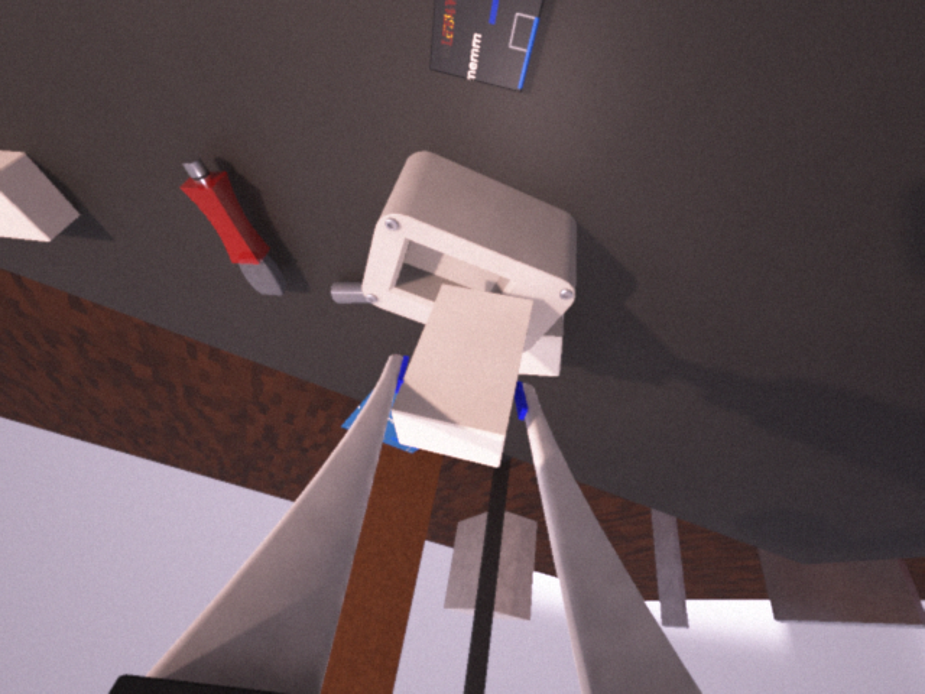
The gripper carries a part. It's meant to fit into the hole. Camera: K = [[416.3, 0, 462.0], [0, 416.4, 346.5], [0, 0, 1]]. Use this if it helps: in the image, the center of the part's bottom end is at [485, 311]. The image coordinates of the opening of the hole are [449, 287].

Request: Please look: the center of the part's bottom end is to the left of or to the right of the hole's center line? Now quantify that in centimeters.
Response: right, 1.75 cm
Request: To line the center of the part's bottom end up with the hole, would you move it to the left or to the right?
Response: left
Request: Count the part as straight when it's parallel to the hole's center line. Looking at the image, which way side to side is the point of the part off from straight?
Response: Right
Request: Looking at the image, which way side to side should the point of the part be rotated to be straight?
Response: Left
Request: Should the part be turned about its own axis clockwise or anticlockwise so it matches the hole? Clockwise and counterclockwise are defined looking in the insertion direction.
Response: clockwise
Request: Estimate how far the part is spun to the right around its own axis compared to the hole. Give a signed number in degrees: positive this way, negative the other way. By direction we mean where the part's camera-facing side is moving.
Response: -20
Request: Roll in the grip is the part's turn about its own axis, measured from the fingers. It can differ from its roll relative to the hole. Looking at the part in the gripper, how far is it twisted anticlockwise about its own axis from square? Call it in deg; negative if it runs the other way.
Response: 13
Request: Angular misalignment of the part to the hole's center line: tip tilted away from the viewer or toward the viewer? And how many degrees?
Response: away, 1 degree
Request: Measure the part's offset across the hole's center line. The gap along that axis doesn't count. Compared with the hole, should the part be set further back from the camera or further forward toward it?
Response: Further forward
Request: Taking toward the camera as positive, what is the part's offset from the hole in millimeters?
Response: -6.2 mm
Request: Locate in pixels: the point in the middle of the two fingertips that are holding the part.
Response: [462, 374]
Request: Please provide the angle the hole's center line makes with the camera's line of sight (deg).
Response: 47 degrees
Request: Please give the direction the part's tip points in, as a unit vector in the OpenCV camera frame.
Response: [0.25, -0.76, 0.60]
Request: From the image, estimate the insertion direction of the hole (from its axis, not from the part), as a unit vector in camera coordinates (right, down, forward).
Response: [0.17, -0.79, 0.58]
